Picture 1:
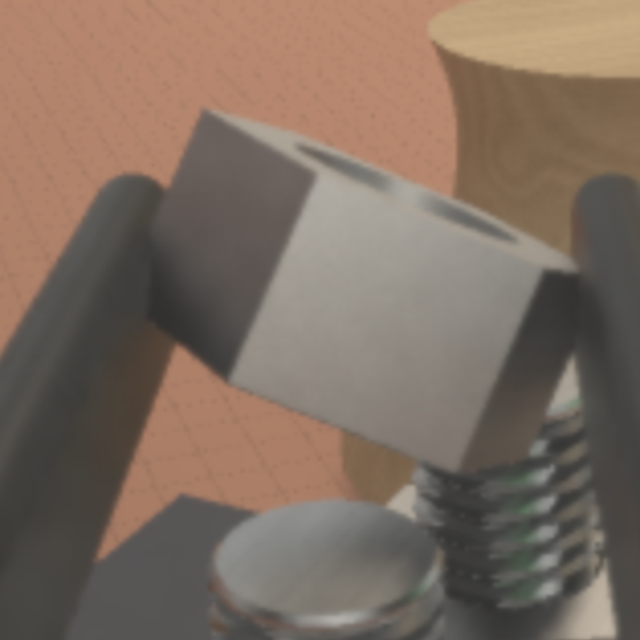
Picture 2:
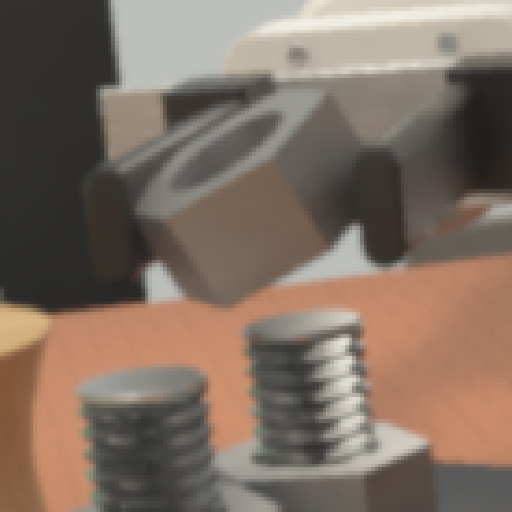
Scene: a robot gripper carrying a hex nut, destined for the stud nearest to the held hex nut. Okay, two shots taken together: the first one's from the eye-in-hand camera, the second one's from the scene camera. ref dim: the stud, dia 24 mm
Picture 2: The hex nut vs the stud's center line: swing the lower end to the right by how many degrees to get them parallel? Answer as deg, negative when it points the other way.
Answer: -26

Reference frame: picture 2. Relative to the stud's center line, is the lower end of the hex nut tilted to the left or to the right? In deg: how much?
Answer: Right, 26 degrees

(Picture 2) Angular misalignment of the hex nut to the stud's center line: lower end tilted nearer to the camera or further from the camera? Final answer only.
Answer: Further

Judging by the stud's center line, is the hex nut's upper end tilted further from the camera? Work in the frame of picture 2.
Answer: No

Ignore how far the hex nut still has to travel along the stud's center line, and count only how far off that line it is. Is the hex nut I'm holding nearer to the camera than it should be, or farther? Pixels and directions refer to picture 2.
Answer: It's nearer than it should be.
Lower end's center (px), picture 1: [327, 381]
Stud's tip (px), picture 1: [326, 554]
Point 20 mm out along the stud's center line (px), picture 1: [322, 368]
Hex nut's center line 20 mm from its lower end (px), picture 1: [406, 197]
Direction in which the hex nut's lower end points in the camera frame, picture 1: [-0.40, 0.92, -0.03]
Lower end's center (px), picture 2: [285, 242]
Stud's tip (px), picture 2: [301, 322]
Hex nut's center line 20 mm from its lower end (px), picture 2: [226, 153]
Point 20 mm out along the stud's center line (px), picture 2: [289, 216]
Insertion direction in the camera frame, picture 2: [0.10, 0.96, 0.26]
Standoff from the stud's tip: 16 mm
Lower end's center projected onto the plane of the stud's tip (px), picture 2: [295, 328]
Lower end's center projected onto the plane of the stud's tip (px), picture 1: [329, 527]

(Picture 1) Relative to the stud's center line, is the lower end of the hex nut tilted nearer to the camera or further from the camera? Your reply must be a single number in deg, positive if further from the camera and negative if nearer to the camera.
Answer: -13

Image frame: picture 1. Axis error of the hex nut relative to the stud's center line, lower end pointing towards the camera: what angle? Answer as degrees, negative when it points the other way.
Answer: +13
